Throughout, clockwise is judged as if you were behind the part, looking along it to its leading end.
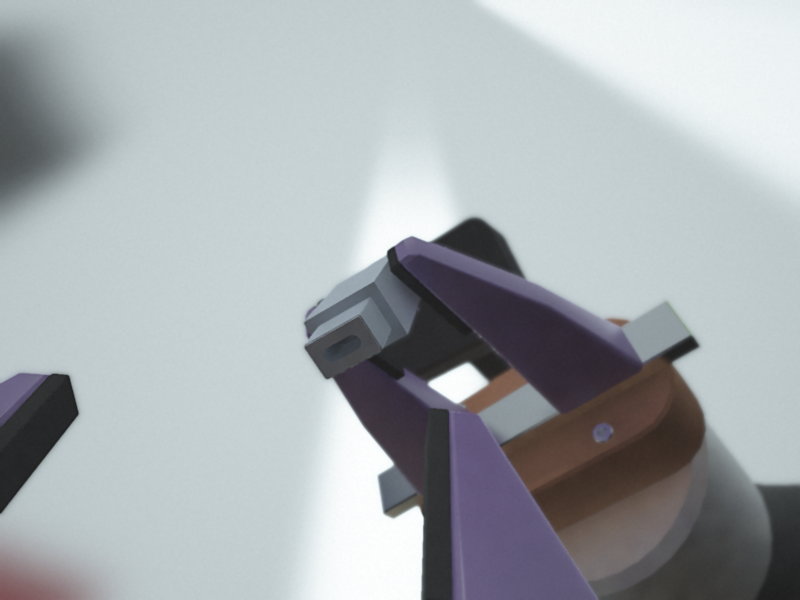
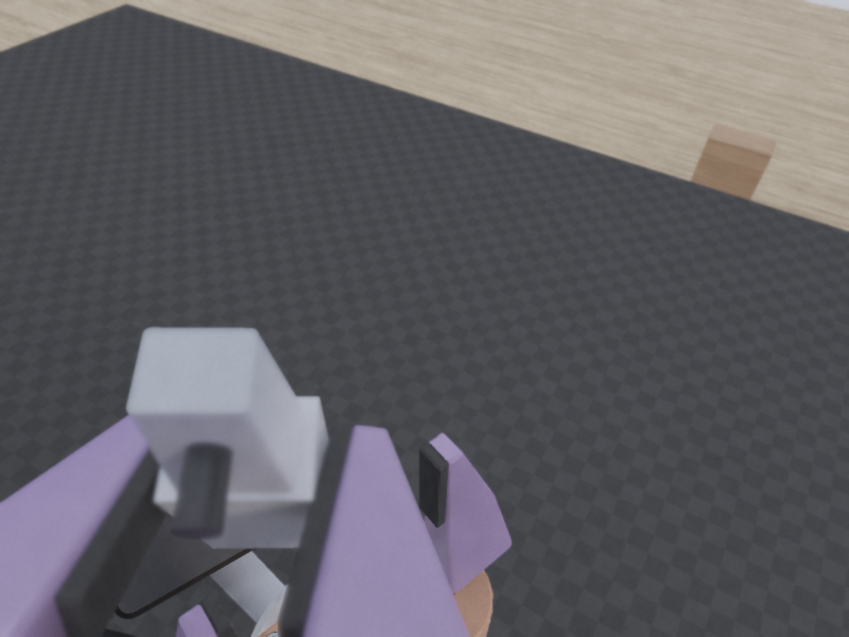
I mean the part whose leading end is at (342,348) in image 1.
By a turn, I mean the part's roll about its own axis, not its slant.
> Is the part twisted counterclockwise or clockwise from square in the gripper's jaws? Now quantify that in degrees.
counterclockwise, 6°
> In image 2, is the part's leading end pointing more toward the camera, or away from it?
away
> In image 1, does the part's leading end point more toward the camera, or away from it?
toward
